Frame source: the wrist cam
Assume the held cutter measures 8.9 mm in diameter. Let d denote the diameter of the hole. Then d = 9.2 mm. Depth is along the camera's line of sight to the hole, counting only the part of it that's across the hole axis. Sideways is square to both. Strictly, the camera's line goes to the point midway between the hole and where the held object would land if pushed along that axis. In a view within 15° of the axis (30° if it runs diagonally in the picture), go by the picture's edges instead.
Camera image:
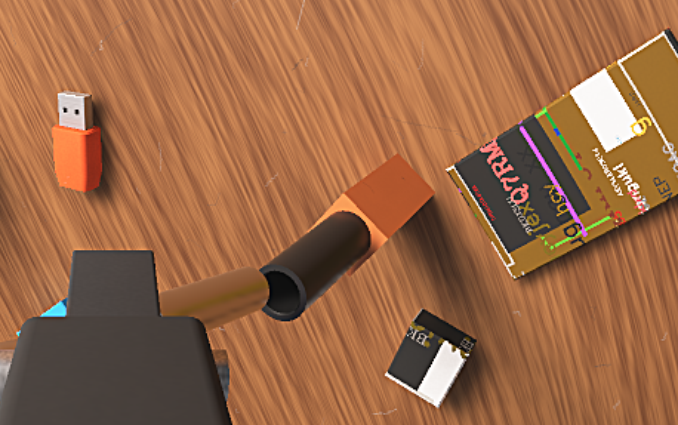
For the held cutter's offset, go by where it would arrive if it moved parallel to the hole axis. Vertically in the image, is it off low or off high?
High

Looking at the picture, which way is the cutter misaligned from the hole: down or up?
Up

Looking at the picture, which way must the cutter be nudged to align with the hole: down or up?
Down

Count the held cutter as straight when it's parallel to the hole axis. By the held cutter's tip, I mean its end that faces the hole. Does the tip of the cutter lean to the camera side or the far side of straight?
It leans to the far side, by 8°.

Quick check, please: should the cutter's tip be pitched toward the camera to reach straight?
Yes

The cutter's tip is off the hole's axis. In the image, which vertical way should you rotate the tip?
Up
